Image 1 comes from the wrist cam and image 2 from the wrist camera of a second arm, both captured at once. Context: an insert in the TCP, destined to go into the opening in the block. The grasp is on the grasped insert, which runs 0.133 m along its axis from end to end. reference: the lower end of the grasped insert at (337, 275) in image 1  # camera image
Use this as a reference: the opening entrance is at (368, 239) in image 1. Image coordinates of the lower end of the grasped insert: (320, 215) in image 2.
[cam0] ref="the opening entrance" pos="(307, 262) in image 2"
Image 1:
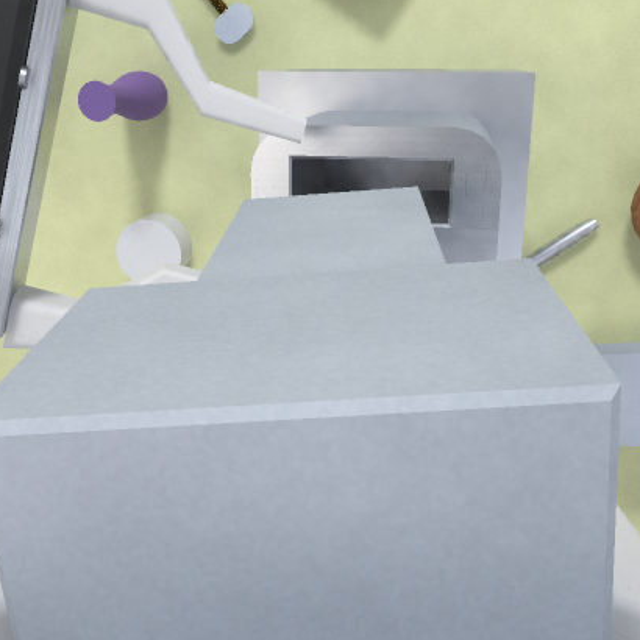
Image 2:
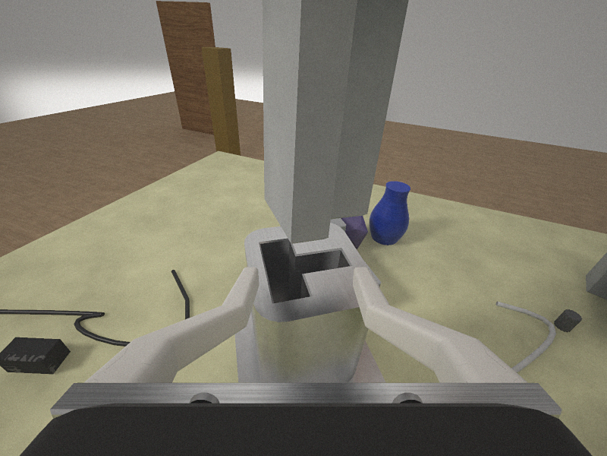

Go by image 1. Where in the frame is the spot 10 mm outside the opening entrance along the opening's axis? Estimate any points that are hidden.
(365, 246)
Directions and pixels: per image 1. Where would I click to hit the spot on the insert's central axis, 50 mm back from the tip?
(332, 352)
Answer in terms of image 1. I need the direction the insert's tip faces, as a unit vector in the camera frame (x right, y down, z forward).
[0.04, -0.35, 0.93]
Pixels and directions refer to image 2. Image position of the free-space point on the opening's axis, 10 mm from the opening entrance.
(308, 246)
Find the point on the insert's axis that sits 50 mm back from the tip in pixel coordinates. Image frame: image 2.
(334, 77)
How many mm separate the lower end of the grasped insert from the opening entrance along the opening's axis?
29.7 mm
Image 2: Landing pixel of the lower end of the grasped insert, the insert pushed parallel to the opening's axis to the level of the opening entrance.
(315, 267)
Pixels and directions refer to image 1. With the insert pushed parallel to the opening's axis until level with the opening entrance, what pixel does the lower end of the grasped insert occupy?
(351, 249)
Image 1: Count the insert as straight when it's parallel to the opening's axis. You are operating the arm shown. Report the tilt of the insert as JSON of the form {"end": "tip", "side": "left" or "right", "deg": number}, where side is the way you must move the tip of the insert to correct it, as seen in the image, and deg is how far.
{"end": "tip", "side": "right", "deg": 6}
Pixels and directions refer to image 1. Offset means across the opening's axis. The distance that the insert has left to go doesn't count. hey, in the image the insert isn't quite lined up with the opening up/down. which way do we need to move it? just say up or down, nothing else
up
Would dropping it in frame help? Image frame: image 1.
No
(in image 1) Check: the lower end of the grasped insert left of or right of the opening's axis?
left
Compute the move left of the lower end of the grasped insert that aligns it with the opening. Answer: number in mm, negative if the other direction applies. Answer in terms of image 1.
-4.5
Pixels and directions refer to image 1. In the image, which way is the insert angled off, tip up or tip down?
Tip up
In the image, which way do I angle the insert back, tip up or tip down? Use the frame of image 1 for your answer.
Tip down
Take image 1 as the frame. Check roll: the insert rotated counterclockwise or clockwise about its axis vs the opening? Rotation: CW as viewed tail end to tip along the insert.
counterclockwise
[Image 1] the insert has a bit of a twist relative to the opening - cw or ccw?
ccw
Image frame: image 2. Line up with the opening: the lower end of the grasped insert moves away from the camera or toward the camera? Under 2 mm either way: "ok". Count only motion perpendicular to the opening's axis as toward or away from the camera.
away
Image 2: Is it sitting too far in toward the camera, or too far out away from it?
Too far in toward the camera
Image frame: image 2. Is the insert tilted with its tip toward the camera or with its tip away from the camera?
It's tilted 7° with its tip toward the camera.
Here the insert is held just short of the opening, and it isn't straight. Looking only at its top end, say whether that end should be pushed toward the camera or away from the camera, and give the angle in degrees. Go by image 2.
Toward the camera, 7°
